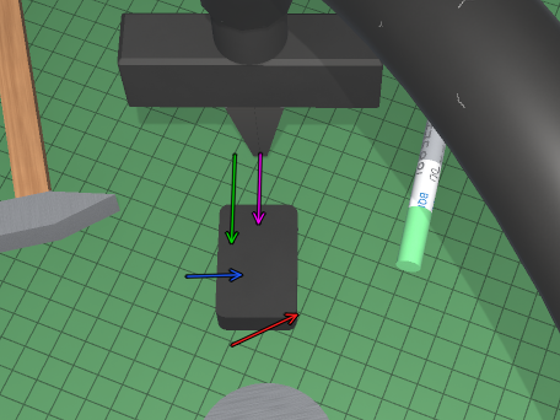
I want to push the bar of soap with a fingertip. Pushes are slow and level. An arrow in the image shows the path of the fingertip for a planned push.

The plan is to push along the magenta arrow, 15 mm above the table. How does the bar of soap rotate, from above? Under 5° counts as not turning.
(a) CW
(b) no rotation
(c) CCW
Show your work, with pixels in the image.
The push goes from [260, 153] to [258, 223].
In the image, it goes mostly down.
The center of mass is at [257, 266].
The push's line passes through the center of mass.
Pushing down, through the center of mass, slides it with almost no turn.
Answer: b
